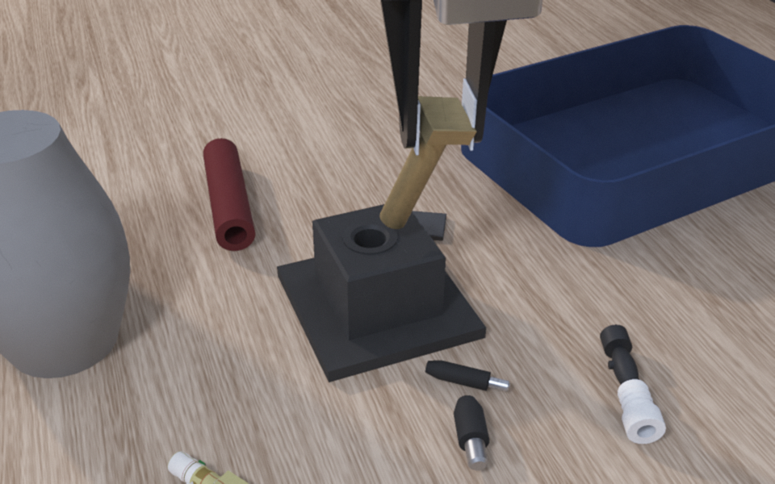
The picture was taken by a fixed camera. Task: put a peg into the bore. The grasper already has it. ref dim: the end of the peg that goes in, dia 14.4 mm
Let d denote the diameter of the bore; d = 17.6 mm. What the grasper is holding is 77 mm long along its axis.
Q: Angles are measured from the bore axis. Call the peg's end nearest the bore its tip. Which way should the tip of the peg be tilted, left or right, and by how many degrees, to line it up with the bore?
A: Right, 19 degrees
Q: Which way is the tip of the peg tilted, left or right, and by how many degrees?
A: Left, 19 degrees
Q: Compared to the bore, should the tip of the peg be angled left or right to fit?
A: Right.
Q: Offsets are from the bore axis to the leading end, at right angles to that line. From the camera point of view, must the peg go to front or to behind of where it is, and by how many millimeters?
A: To behind, 2 mm
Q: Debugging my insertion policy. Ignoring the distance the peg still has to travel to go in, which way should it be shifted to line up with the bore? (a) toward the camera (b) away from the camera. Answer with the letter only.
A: b
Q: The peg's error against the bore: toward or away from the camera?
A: Toward
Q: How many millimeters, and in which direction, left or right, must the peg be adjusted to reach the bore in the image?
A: 11 mm, left
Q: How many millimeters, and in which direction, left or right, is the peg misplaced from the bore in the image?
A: 11 mm, right
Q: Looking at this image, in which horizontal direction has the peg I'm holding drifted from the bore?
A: To the right.
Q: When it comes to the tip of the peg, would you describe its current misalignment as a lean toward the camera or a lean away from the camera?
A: Away
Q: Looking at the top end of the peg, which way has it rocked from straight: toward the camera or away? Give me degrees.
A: Toward the camera, 10°
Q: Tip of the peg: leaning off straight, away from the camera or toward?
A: Away
